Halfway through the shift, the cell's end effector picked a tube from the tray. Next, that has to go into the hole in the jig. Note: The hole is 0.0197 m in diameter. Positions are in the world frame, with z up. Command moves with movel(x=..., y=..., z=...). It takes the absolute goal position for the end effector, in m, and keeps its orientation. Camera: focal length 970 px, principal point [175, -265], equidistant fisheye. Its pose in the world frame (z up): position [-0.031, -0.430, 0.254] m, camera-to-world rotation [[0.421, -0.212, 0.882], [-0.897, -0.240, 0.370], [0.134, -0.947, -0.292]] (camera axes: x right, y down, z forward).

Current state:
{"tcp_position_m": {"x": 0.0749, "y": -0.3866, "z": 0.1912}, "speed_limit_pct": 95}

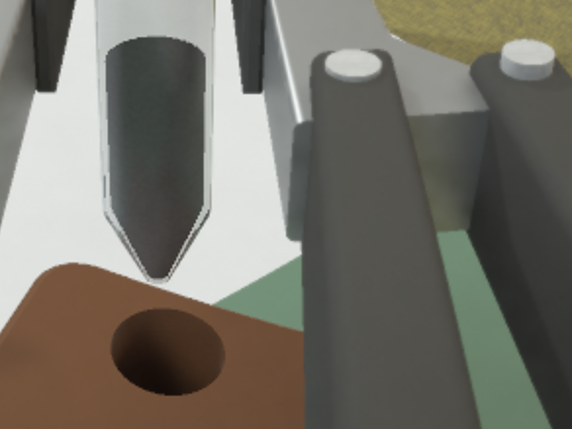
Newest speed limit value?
95%
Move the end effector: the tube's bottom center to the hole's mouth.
movel(x=0.0762, y=-0.3906, z=0.1715)
